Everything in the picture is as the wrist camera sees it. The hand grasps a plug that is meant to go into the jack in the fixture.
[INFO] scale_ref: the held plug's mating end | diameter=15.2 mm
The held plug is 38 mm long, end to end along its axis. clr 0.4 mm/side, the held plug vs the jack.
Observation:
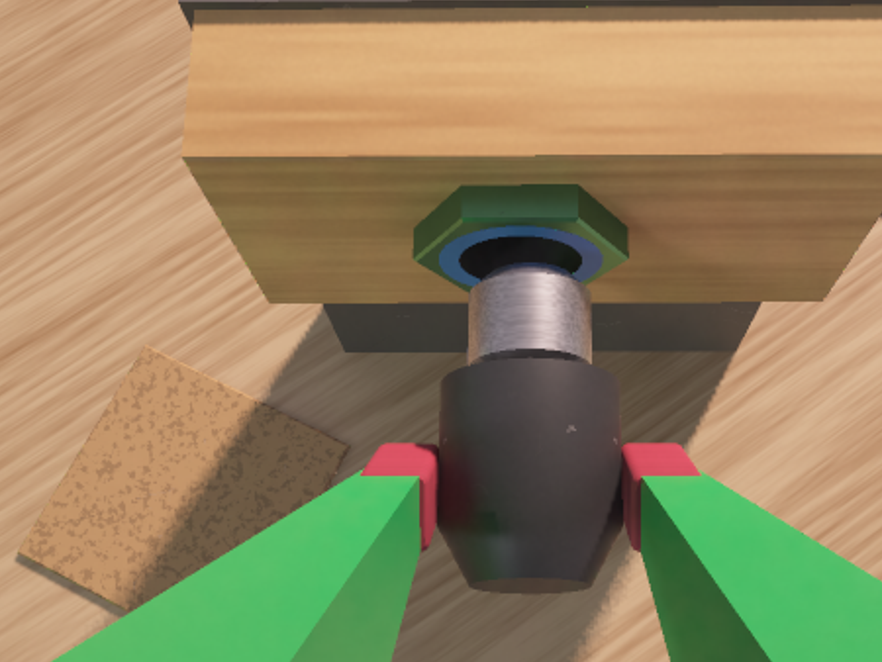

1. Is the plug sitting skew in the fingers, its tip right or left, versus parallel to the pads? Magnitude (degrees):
0°
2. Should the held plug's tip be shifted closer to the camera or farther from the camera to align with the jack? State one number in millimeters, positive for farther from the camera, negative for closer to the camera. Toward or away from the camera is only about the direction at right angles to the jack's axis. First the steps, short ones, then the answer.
Tip at (529, 279), jack at (520, 261)
Gap along the axis ≈ 4.3 mm
Pushed straight in, it lands at (529, 247)
Its miss has a component of 13.8 px closer to the camera
Scale that way ≈ 3.2 px/mm
Offset = 13.8 / 3.2 = 4.3 mm
=> 4.3
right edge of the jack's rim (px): (582, 261)
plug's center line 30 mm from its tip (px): (530, 516)
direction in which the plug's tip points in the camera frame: [0.00, -0.96, 0.27]
